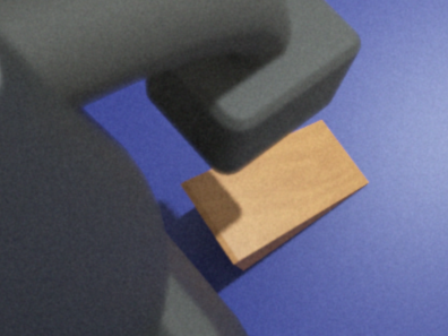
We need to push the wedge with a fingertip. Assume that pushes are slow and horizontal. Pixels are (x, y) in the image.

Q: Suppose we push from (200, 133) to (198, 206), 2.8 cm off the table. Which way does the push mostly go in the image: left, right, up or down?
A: down

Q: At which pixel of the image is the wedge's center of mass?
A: (264, 200)

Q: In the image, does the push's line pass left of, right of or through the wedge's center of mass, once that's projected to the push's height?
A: Left of it

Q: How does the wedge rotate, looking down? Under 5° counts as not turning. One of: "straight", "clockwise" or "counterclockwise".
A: counterclockwise
